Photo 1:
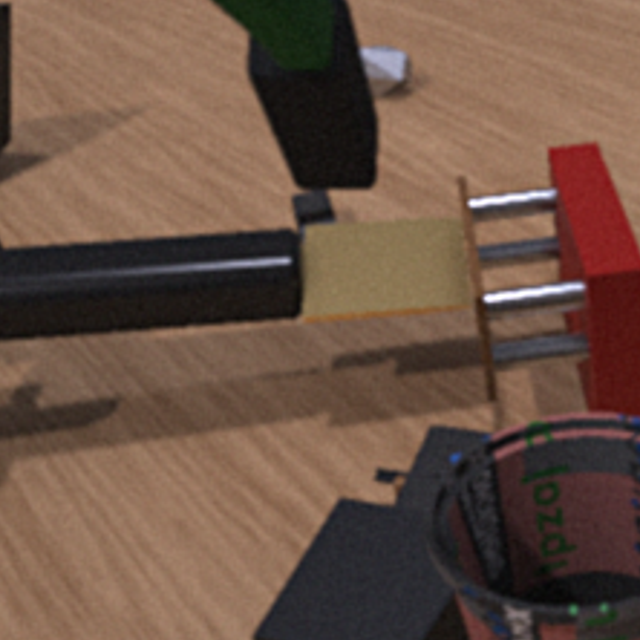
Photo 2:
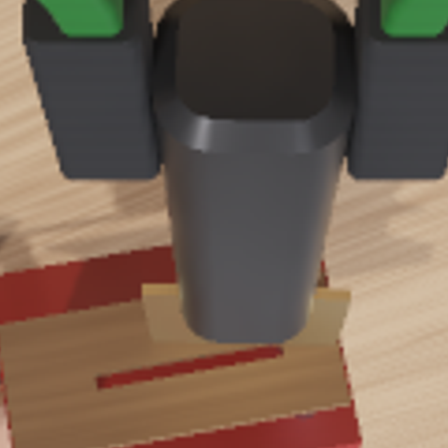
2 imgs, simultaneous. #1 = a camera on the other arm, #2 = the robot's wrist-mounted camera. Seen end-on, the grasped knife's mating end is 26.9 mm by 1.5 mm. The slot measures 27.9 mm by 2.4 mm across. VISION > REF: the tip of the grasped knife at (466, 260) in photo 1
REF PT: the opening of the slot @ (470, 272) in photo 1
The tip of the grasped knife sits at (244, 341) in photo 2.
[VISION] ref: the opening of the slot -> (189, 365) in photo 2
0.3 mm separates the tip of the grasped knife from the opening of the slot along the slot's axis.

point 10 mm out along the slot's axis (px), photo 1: (416, 279)
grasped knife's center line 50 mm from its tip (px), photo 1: (201, 280)
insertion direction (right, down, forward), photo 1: [0.99, -0.13, 0.06]
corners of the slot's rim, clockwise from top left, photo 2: (94, 374), (281, 340), (284, 356), (96, 390)
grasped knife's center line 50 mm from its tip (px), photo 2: (247, 252)
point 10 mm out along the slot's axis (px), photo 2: (186, 347)
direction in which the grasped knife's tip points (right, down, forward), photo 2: [-0.02, 0.23, 0.97]
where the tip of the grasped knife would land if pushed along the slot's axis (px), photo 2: (244, 342)
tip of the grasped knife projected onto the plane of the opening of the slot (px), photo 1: (468, 260)

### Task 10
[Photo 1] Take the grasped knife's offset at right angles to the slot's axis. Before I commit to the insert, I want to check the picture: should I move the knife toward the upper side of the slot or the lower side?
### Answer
Move it toward the lower side in the picture.

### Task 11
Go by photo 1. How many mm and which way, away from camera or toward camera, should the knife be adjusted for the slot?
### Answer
8.5 mm toward the camera.

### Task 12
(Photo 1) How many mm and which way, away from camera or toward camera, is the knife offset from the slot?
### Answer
8.5 mm away from the camera.

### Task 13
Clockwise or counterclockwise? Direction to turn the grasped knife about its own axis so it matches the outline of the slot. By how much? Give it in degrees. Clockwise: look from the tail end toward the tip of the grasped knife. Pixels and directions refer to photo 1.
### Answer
counterclockwise, 11.9 degrees

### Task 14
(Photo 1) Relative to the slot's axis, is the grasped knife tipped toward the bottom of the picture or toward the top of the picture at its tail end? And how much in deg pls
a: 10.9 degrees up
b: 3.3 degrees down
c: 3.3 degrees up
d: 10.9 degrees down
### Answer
c

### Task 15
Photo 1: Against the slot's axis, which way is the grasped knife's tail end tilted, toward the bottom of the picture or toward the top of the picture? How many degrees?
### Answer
up, 3.3 degrees

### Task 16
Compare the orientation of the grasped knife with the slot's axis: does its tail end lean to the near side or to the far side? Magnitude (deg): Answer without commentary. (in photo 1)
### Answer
near side, 1.8 degrees

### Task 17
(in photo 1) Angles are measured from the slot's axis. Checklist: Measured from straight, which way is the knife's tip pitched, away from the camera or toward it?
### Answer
The tip is pitched 1.8° away from the camera.

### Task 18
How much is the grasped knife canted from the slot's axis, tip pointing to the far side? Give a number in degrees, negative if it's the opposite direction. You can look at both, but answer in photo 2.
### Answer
+3.7
